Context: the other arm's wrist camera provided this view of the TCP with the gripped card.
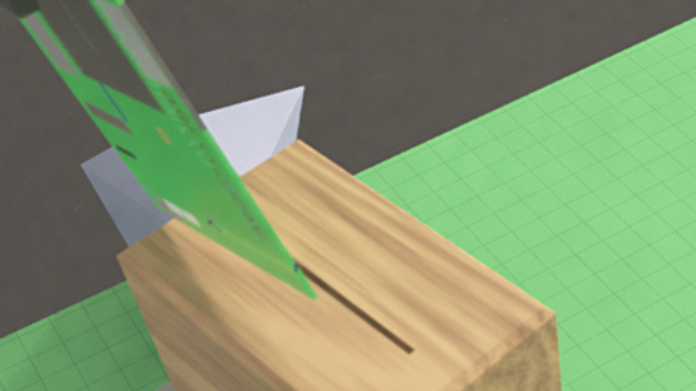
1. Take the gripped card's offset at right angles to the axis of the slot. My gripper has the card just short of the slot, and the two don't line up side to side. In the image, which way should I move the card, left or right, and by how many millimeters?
Right, 12 mm

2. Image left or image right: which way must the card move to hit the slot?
Image right

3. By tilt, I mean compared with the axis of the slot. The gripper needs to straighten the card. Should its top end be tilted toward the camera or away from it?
toward

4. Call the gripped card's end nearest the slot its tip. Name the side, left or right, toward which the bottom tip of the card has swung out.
right

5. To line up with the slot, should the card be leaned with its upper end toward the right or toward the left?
Its upper end should be leaned toward the right.
